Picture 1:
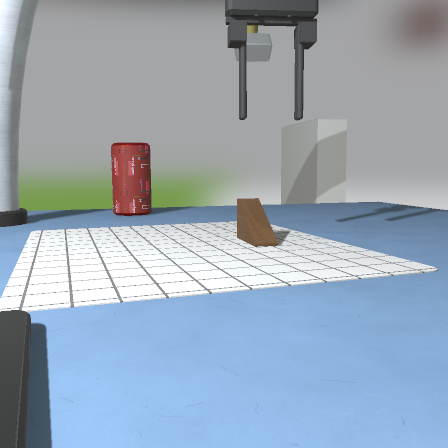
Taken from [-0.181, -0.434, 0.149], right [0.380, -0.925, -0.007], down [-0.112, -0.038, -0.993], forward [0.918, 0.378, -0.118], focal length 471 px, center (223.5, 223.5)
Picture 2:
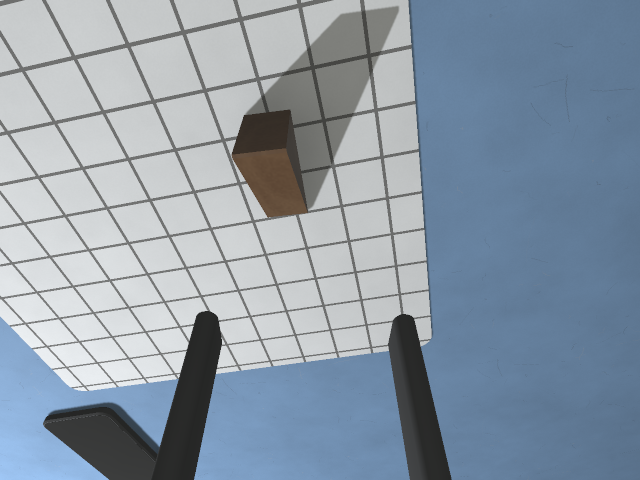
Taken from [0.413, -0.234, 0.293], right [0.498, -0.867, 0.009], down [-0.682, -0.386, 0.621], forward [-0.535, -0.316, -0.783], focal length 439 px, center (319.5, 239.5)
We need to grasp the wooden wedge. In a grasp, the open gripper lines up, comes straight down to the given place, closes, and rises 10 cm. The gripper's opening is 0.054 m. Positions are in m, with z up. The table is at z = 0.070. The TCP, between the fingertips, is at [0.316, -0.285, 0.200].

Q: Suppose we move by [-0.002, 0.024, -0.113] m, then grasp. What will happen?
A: It's held firmly, and lifts cleanly.
